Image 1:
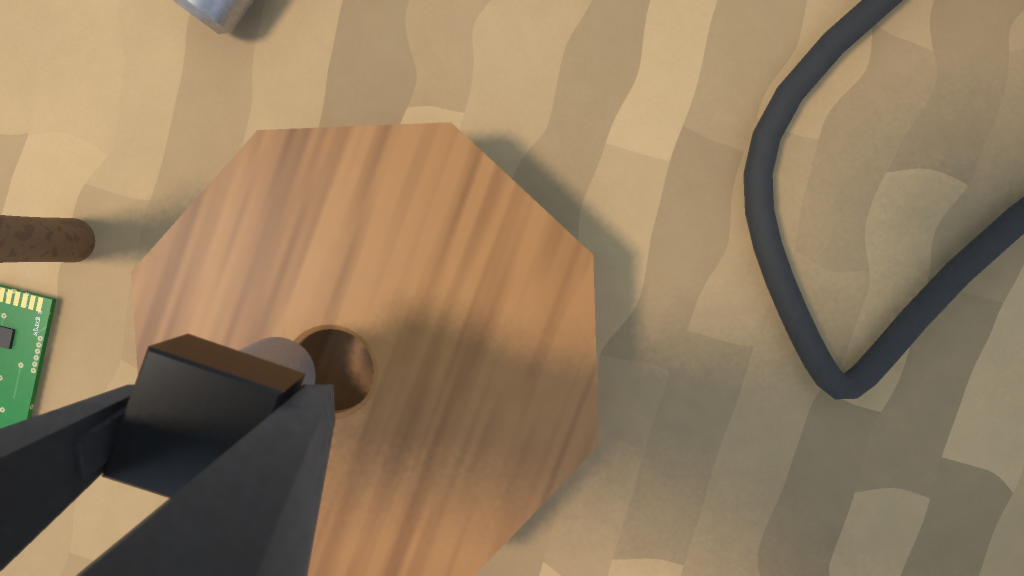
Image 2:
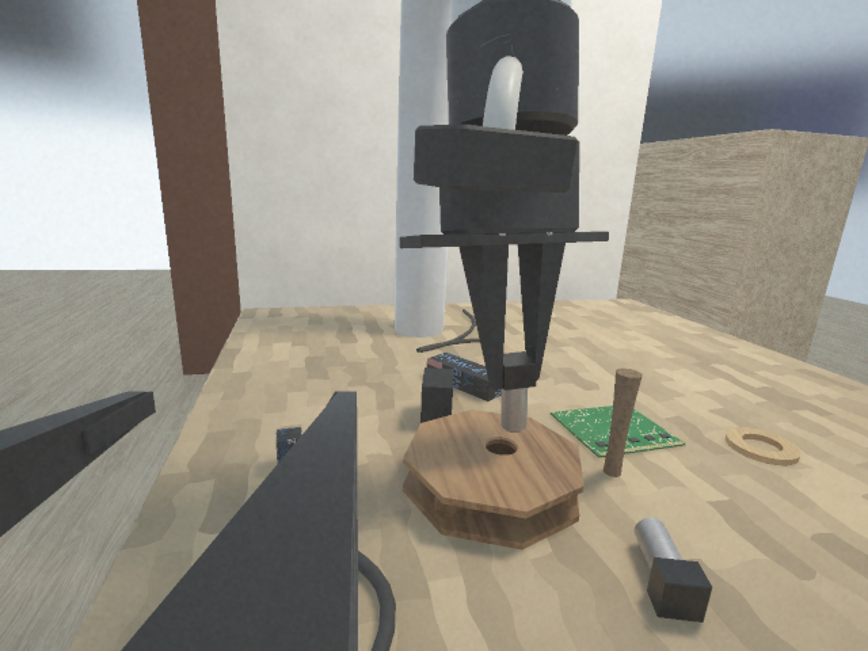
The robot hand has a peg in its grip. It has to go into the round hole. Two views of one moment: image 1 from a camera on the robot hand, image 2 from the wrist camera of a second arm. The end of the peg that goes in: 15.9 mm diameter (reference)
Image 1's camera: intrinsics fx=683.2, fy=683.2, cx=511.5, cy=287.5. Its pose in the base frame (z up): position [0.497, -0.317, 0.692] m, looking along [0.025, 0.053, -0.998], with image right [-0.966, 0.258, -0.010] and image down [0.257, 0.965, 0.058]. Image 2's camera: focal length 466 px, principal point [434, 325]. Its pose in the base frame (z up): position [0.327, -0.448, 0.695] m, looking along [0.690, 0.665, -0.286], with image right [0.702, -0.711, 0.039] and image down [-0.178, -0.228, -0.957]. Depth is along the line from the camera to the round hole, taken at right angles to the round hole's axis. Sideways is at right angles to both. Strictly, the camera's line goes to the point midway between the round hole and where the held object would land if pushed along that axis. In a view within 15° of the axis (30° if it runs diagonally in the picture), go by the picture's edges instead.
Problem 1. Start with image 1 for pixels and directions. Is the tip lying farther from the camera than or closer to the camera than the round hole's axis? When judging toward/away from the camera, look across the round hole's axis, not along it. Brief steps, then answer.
Image 1: tip at [278, 373], round hole at [329, 372]
Image 2: tip at [513, 427], round hole at [501, 445]
Let g be the gap along the axis, d the offset away from image 1's camera, and s the offset downward in image 1
s ≈ -5.4 mm
In image 1 it looks 8.6 mm out along the axis: 0.32 g + 0.95 d + 0.05 s = 8.6
In image 2 it looks 11.9 mm out along the axis: 0.86 g + 0.48 d + 0.16 s = 11.9
Solving: g = 11.9 mm, d = 5.3 mm
Answer: farther
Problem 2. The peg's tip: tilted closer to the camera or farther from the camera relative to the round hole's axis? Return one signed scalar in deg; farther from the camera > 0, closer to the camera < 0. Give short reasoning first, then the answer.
Tip at [278, 373]
30 mm back along its center line: [231, 406]
If it were straight, that would be at [214, 407]
The difference has a component of 14.9 px closer to the camera
At about 5.99 px/mm, that's 14.9 / 5.99 = 2.5 mm
Its tail end leans asin(2.5 / 30) = 5° that way, so its tip points farther from the camera
Answer: 5
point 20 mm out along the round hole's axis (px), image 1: [301, 390]
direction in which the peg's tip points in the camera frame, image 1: [-0.08, -0.06, 0.99]
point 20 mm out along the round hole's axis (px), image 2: [503, 417]
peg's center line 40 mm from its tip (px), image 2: [514, 369]
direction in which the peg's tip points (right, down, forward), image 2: [0.04, 0.94, 0.33]
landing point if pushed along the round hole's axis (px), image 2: [512, 444]
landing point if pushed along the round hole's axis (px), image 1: [296, 364]
